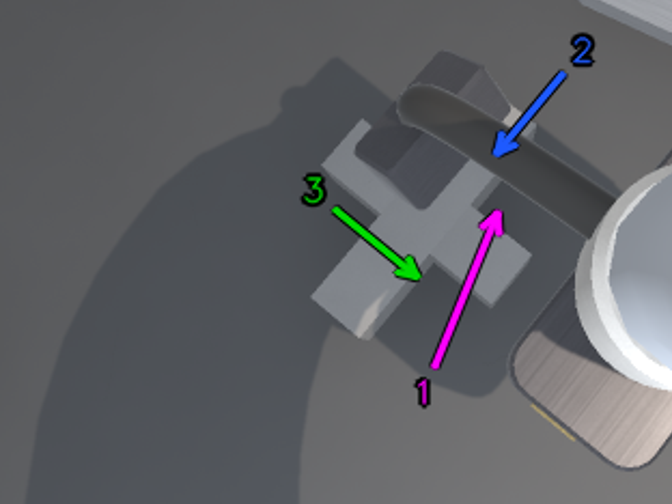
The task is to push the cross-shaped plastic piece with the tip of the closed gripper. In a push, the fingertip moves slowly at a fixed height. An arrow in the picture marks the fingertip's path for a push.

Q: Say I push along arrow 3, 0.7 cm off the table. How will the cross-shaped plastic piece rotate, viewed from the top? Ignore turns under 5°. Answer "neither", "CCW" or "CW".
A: CCW
